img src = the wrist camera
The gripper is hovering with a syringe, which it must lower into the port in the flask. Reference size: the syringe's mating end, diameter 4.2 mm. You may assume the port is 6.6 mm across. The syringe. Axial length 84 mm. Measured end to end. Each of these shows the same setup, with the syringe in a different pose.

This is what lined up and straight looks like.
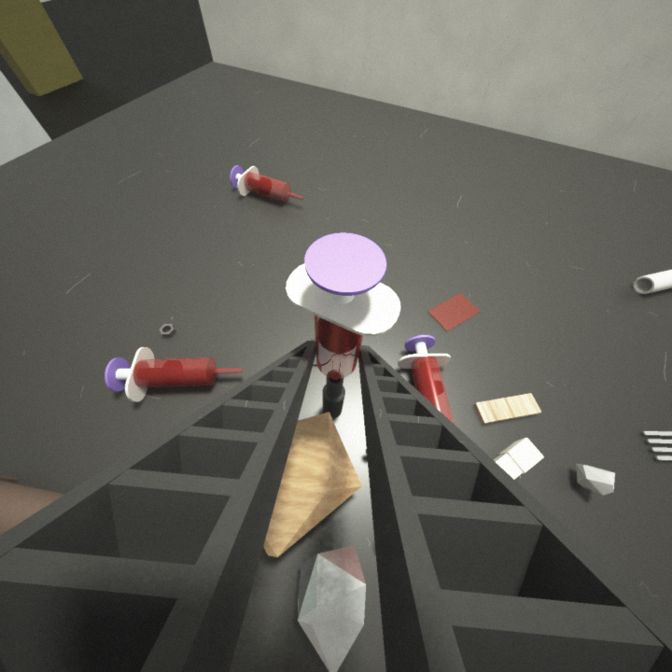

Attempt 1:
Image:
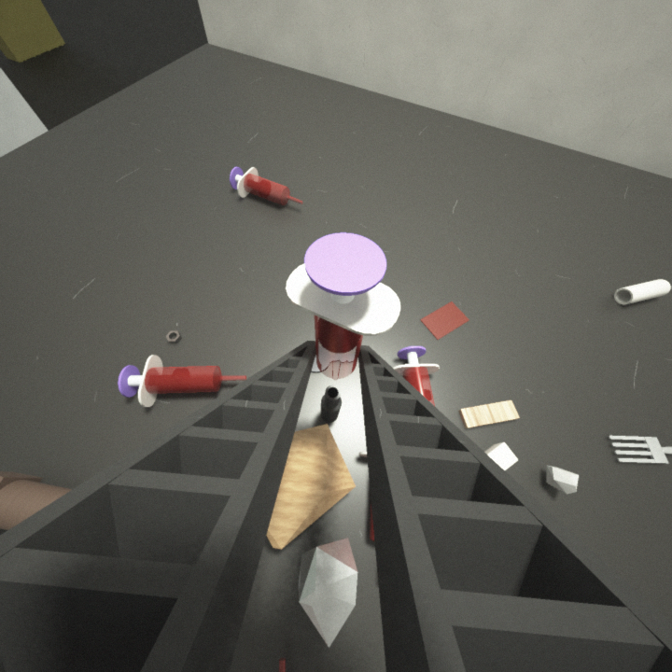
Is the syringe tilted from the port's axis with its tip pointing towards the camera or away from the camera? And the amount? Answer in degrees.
3° towards
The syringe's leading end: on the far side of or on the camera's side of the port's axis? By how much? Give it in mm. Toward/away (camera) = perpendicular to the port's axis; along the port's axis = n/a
2 mm to the far side
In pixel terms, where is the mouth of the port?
(333, 392)

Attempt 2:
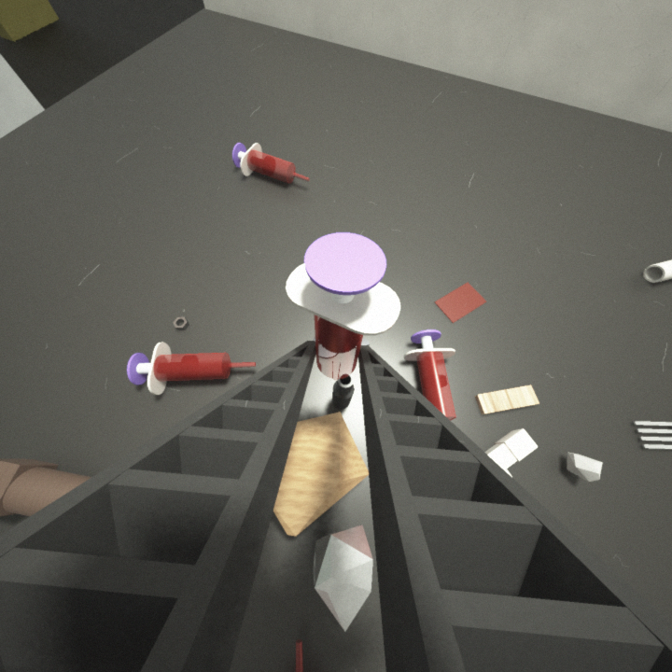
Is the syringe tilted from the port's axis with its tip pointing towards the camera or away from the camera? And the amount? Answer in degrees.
7° towards
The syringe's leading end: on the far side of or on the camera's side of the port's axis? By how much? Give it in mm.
3 mm to the camera's side
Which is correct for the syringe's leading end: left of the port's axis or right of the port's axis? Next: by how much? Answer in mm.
6 mm left
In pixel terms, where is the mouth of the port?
(345, 379)
